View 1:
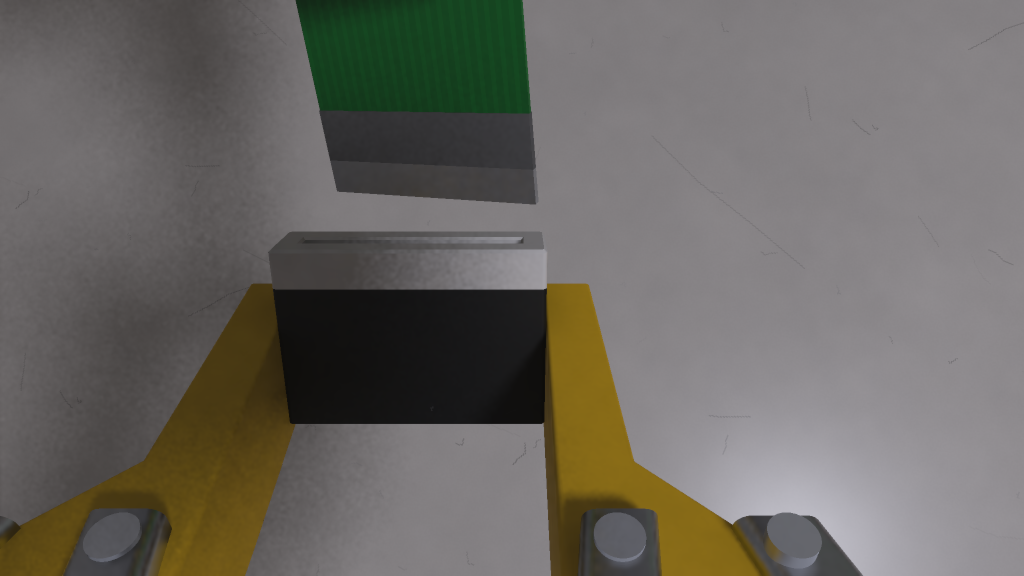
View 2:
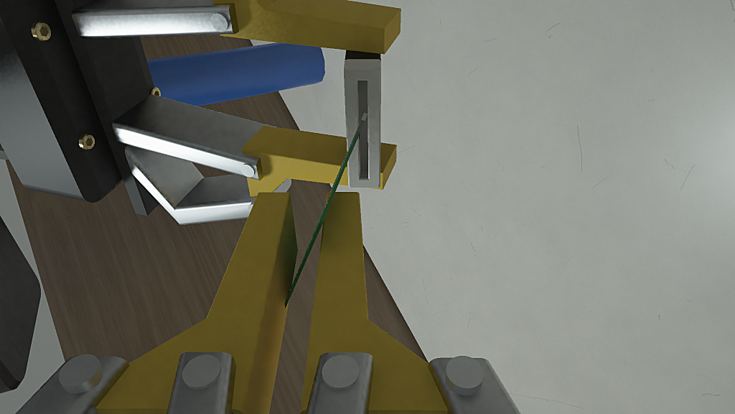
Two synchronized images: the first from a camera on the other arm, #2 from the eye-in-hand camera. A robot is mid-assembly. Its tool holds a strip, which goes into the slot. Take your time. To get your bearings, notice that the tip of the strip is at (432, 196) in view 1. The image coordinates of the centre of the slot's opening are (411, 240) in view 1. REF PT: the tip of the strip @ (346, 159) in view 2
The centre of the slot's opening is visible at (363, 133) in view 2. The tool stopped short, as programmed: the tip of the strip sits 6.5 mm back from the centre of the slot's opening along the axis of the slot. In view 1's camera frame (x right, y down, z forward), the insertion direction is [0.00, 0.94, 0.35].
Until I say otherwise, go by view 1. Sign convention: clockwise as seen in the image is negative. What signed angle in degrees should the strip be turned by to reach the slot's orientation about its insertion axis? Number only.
22

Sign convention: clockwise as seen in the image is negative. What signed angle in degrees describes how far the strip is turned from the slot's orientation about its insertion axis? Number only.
-22

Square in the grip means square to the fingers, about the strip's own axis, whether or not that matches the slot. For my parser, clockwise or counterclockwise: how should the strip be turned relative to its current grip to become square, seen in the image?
counterclockwise

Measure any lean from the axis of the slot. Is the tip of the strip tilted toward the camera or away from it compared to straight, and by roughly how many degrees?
Away from the camera, 8°

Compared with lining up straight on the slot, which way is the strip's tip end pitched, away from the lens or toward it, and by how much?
Away from the lens, 8°

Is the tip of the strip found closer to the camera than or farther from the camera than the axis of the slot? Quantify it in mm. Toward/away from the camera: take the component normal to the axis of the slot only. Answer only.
closer, 4.5 mm

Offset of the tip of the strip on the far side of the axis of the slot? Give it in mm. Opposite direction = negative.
-4.5

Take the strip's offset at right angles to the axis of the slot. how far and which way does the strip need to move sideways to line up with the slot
2.7 mm left

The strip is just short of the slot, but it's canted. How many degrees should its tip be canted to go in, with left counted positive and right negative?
+6°

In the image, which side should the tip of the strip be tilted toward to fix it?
Left
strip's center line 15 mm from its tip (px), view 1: (412, 64)
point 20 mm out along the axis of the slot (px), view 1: (403, 73)
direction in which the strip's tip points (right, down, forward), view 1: [0.09, 0.87, 0.48]
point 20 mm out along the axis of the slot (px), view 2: (361, 180)
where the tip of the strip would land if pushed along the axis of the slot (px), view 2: (347, 145)
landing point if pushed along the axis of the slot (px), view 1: (434, 249)
